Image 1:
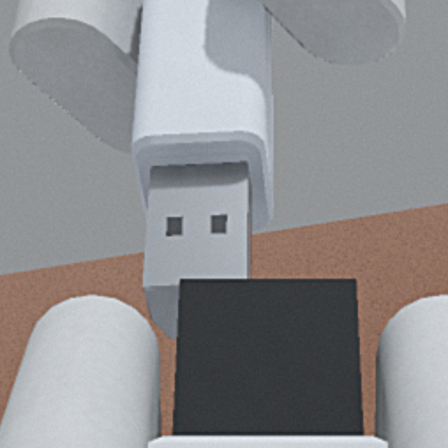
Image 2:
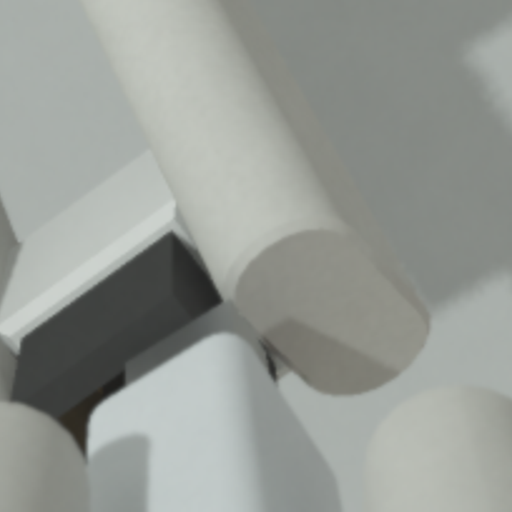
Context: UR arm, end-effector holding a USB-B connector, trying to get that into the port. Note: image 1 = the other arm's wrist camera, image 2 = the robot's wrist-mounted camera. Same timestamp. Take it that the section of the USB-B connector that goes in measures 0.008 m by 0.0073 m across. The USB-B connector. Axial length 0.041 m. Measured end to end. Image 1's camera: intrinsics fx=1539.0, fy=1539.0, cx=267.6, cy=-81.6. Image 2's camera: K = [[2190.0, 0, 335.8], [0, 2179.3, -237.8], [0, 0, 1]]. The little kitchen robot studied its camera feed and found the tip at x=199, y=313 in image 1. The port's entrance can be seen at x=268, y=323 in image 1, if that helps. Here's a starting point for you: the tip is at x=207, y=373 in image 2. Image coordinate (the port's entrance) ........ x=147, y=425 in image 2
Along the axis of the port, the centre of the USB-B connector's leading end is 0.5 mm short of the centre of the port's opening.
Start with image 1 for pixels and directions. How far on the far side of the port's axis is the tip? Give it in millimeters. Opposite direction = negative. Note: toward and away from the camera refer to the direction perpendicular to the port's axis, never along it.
-1
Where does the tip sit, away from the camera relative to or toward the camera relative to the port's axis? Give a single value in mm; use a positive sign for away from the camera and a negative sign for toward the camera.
-1
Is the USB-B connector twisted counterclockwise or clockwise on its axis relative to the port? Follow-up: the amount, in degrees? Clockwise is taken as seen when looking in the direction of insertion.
Clockwise, 4°
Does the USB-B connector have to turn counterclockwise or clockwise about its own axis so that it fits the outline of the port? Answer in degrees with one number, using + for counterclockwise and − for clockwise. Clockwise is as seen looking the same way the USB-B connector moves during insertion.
4
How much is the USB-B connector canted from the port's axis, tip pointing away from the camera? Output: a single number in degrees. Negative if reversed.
-1
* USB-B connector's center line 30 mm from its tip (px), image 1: x=209, y=31
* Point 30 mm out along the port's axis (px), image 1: x=268, y=35
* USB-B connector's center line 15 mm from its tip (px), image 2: x=215, y=475
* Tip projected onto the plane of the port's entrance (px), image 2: x=207, y=370
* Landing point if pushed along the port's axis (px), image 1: x=199, y=319
